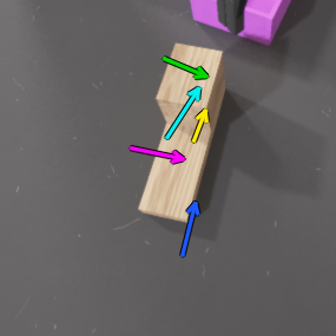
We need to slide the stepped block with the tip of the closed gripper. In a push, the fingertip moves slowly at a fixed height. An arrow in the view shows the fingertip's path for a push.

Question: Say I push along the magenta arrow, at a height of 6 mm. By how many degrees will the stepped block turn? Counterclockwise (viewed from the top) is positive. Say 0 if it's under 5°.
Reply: 24

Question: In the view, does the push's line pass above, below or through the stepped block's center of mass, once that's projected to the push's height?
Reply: Below it
